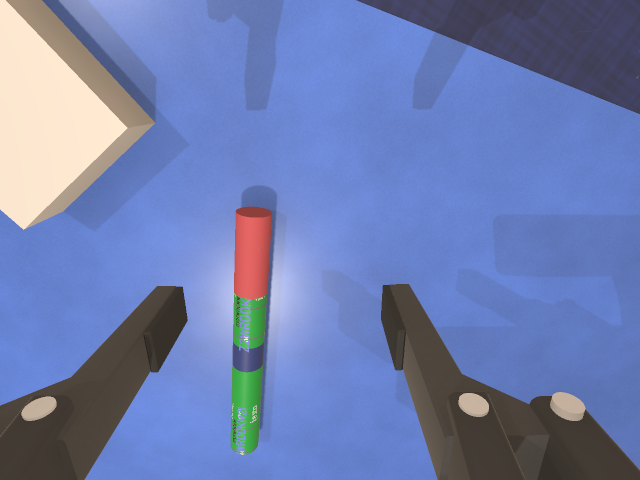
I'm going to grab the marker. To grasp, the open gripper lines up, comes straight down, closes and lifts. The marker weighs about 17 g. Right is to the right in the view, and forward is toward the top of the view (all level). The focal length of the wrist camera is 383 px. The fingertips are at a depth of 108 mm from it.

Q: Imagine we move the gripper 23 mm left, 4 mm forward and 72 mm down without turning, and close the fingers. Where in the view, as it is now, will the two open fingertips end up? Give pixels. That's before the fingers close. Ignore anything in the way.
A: (185, 213) and (307, 212)

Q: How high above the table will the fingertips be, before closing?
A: 7 mm

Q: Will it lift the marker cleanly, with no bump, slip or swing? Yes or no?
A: Yes
